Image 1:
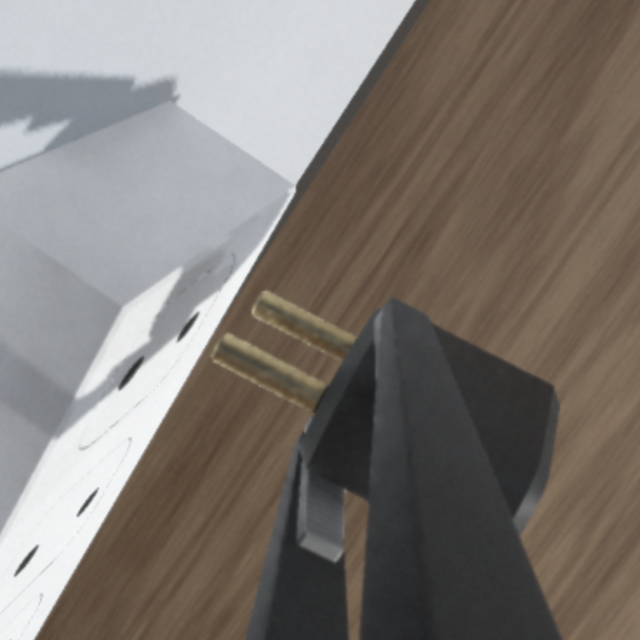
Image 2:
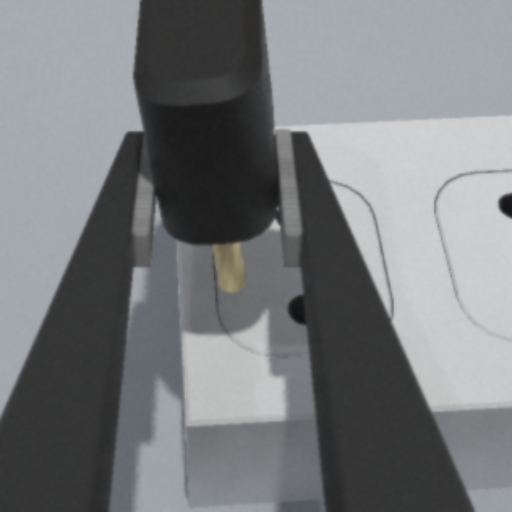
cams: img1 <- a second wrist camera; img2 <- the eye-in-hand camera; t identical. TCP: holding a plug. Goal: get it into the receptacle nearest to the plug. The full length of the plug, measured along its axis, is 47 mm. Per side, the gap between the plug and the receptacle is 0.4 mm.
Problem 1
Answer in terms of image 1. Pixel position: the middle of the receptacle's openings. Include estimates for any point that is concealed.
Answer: (160, 349)
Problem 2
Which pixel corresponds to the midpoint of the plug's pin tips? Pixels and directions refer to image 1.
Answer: (238, 322)
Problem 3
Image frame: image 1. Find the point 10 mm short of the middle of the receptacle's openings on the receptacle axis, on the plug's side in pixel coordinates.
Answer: (215, 387)
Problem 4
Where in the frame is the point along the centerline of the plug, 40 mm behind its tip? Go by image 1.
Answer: (488, 451)
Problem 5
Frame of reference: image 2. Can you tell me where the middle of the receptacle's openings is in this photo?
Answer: (299, 262)
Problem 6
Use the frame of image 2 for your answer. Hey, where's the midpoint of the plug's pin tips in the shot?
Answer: (231, 237)
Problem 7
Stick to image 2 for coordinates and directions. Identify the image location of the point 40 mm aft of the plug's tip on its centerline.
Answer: (203, 46)
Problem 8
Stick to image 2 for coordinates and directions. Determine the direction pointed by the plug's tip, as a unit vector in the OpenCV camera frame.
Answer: [0.11, 0.79, 0.61]
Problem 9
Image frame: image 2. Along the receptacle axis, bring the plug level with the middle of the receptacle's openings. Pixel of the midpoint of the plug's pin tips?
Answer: (231, 267)
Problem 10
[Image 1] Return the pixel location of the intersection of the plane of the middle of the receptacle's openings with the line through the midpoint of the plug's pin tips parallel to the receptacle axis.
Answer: (193, 291)
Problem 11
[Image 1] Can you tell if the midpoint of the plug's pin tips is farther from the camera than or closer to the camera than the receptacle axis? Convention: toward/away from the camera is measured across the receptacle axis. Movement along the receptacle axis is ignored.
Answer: closer
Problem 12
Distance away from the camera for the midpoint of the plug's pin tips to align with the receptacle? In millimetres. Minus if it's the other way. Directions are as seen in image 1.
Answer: 6
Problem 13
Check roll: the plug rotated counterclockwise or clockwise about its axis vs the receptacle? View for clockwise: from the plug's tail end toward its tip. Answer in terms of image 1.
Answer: clockwise
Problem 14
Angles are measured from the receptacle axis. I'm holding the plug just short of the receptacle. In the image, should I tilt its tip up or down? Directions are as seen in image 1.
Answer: Up
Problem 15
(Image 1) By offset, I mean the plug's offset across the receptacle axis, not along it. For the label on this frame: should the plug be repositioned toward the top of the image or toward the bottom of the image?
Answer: Bottom
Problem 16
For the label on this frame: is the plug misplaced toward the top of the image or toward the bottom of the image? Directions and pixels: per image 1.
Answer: Top
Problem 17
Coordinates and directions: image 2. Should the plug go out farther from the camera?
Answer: Yes
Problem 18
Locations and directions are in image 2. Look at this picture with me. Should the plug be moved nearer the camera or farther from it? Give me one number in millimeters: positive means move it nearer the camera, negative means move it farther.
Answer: -2 mm
